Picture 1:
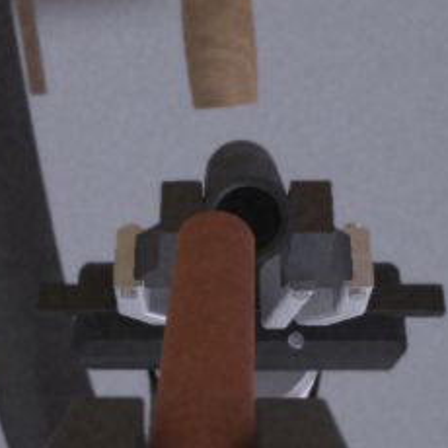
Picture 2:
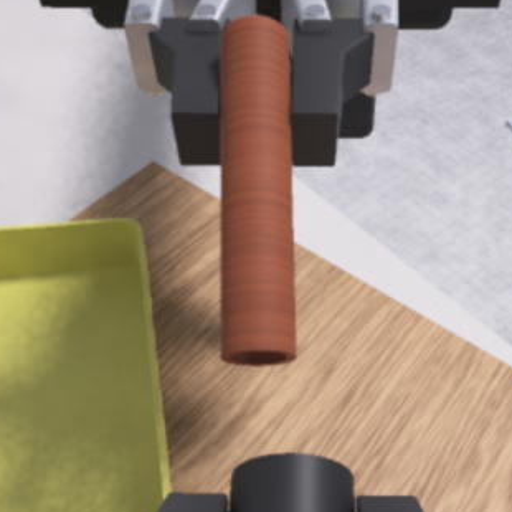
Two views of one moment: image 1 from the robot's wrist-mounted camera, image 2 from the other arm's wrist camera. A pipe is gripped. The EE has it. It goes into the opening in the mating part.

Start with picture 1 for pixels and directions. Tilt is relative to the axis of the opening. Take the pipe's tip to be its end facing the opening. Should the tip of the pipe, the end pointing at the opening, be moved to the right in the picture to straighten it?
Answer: No

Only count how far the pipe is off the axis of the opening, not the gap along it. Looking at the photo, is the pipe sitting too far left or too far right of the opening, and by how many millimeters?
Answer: Too far left, 7.2 mm

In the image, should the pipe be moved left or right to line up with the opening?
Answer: Right

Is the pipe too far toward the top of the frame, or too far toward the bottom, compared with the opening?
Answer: Too far toward the top

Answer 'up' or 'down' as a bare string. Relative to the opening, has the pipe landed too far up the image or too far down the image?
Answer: up

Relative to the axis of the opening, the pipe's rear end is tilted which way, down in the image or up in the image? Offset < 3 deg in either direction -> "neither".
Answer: Down
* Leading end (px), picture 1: [215, 242]
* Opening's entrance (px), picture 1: [247, 220]
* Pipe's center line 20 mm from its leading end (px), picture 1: [210, 314]
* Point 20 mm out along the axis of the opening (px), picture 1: [251, 246]
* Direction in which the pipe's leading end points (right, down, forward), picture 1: [0.06, -0.60, 0.80]
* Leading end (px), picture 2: [258, 358]
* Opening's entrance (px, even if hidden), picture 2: [292, 479]
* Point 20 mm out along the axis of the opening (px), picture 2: [295, 379]
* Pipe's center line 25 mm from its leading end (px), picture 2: [257, 237]
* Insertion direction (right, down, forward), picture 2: [-0.02, 0.83, -0.55]
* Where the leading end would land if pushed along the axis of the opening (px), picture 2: [251, 485]
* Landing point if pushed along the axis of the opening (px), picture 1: [215, 209]
